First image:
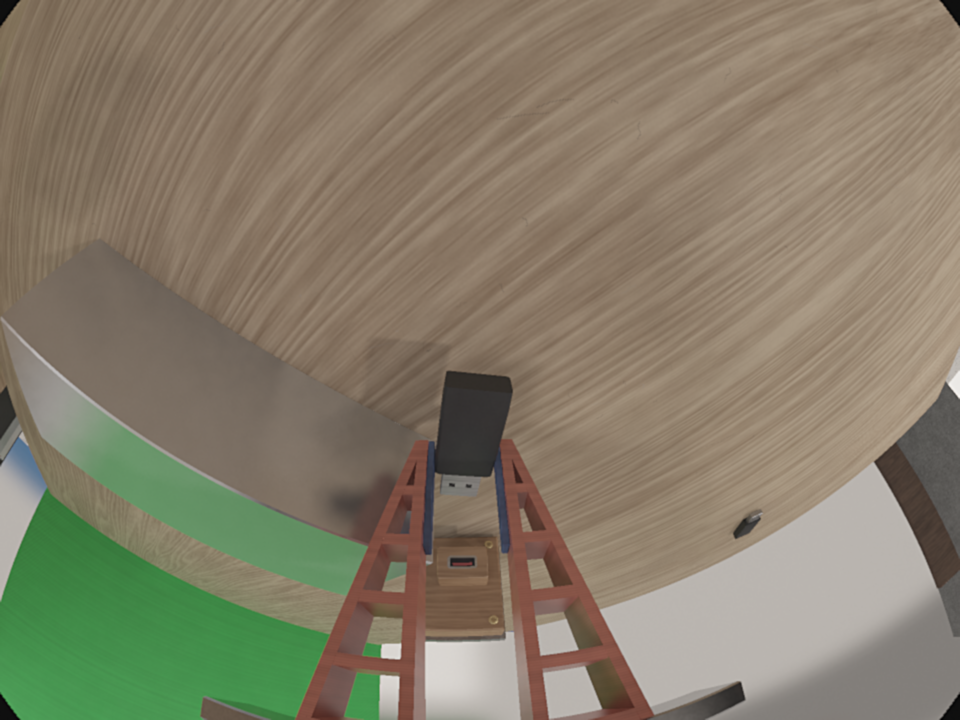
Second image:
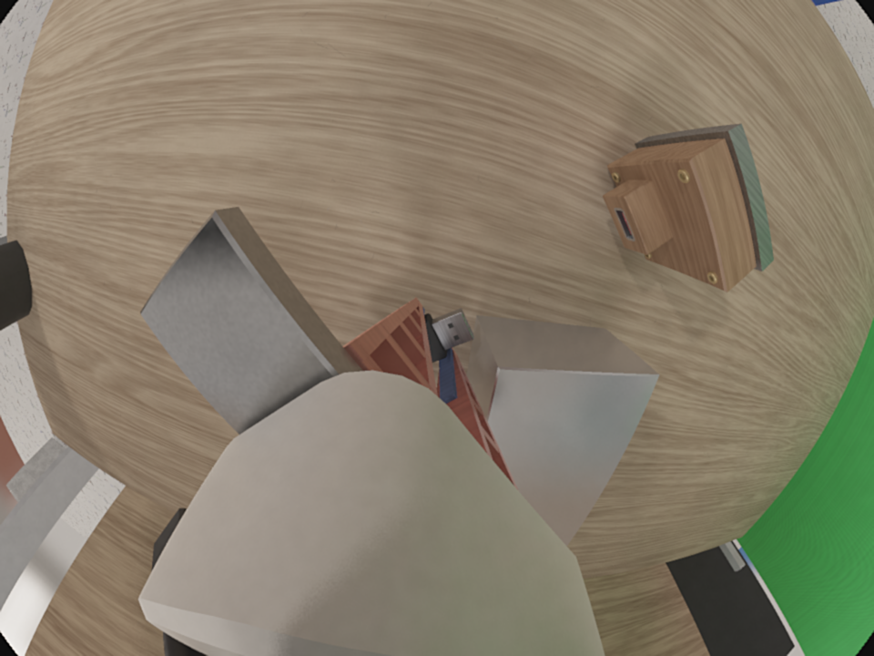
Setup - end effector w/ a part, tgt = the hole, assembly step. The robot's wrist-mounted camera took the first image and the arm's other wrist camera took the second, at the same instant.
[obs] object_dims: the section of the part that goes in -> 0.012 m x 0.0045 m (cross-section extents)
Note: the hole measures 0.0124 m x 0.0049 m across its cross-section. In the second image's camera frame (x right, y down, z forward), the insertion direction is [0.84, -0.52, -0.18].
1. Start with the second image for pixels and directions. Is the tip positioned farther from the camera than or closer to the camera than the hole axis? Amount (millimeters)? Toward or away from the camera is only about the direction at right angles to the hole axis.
1 mm closer
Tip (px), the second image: (467, 323)
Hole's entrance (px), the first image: (462, 561)
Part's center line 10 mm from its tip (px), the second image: (443, 333)
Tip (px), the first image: (458, 490)
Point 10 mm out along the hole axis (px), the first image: (461, 555)
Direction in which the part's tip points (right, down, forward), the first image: [-0.16, 0.84, 0.51]
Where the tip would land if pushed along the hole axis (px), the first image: (462, 563)
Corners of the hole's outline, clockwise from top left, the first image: (449, 557), (474, 557), (475, 566), (449, 566)

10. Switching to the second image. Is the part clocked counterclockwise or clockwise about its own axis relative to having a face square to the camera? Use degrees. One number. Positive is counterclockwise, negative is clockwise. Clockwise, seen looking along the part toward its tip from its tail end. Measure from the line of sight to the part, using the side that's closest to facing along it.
-23
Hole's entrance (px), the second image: (624, 224)
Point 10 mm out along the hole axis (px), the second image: (606, 236)
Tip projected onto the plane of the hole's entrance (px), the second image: (625, 224)

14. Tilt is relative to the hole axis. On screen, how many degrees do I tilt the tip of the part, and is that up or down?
10°, up

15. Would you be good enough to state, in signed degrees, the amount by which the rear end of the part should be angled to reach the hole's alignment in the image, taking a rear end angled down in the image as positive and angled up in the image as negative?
+10°
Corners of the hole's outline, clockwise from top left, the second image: (615, 210), (622, 210), (633, 239), (627, 237)
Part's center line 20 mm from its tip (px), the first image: (466, 449)
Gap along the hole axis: 74 mm

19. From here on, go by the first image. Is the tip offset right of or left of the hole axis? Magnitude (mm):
0 mm
